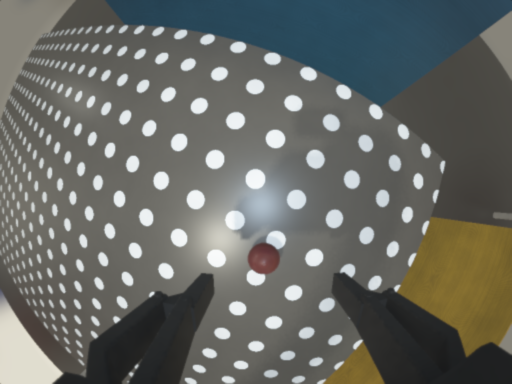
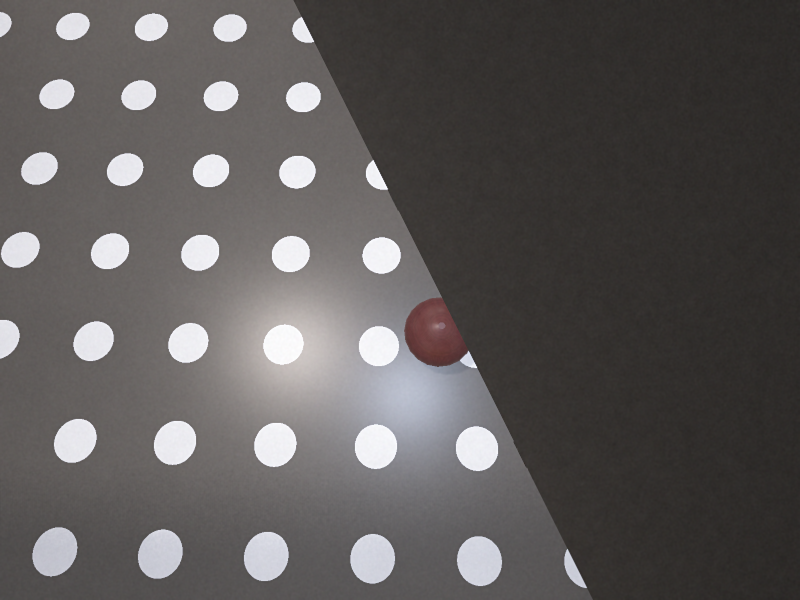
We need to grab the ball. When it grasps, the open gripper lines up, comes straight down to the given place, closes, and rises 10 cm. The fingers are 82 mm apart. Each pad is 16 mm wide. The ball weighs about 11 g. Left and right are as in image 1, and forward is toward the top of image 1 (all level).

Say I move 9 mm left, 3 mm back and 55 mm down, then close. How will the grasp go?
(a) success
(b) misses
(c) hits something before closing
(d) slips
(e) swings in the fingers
d

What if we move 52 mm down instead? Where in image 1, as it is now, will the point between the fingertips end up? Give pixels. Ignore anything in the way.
(270, 261)

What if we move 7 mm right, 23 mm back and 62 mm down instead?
(276, 278)
